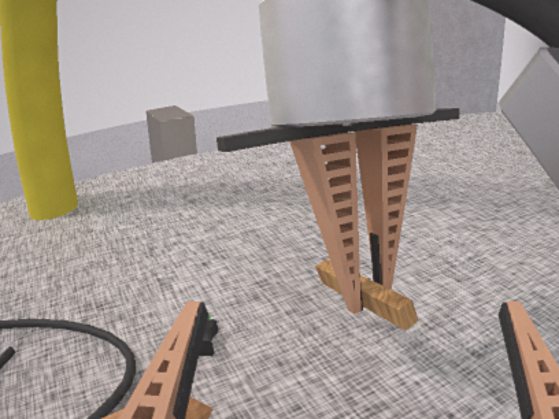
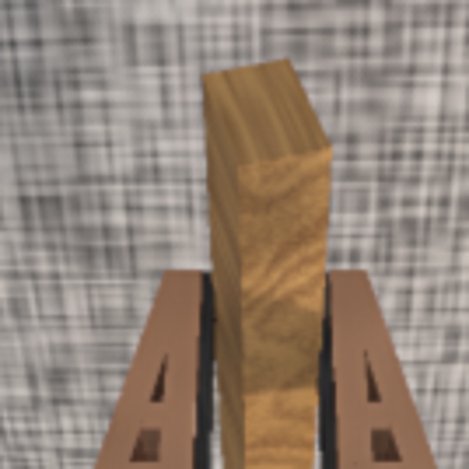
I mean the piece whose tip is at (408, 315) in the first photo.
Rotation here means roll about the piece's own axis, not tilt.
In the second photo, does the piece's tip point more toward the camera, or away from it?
toward

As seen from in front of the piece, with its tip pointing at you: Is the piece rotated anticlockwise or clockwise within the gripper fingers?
anticlockwise

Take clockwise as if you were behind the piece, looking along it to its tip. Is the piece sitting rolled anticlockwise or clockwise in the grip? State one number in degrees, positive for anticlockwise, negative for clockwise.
-17
